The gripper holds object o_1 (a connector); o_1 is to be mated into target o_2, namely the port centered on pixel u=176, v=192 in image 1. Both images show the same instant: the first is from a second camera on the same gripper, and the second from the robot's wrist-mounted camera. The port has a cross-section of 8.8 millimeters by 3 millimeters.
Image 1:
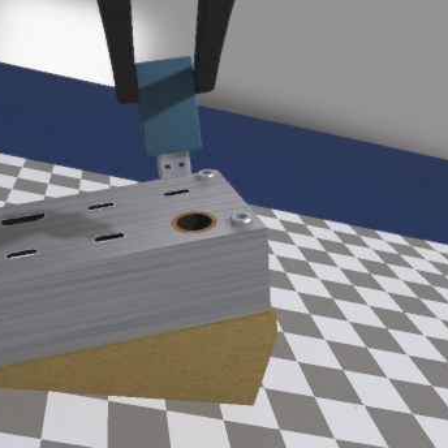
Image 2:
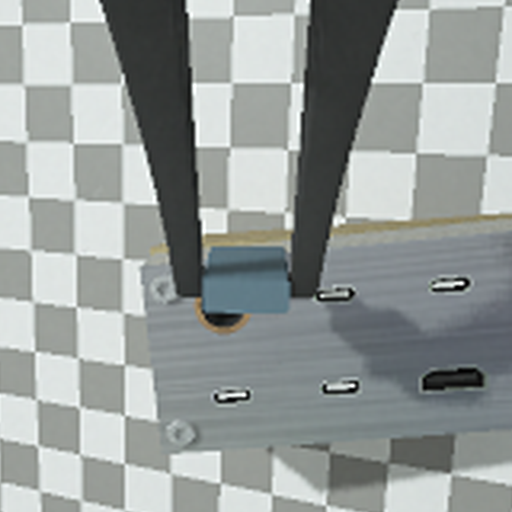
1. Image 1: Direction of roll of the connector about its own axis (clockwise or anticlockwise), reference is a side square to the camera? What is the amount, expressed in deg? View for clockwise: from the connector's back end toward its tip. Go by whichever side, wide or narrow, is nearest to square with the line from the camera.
6° anticlockwise
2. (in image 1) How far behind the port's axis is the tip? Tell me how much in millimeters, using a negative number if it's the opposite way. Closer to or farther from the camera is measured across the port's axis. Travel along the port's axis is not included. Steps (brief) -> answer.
Image 1: tip at [175, 177], port at [176, 192]
Image 2: tip at [247, 251], port at [232, 396]
Let g be the gap along the axis, d the offset away from image 1's camera, and s the offset to the right in image 1
s ≈ 0.2 mm
In image 1 it looks 4.1 mm out along the axis: 0.91 g + 0.42 d = 4.1
In image 2 it looks -29.1 mm out along the axis: 0.28 g + 0.96 d = -29.1
Solving: g = 21.4 mm, d = -36.5 mm
Answer: -36.5
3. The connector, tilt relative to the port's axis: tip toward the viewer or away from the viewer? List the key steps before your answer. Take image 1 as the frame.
If it were straight, the connector would be seen about 67° from end-on
It's seen about 75° from end-on
Its back end leans 75 - 67 = 8° away from the viewer, so its tip points toward the viewer
Answer: Toward
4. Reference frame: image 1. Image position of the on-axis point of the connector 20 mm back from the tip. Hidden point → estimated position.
[166, 100]
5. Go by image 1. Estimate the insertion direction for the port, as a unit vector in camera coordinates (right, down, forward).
[0.12, 0.94, 0.32]
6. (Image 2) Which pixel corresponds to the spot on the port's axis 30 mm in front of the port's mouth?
[227, 438]
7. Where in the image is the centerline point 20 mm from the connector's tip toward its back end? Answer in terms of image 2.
[246, 279]
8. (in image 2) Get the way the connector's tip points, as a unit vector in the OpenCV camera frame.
[0.07, -0.36, 0.93]
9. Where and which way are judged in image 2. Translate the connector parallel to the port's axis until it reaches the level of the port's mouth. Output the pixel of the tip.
[248, 241]
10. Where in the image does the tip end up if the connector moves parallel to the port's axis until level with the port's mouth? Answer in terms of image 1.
[182, 249]
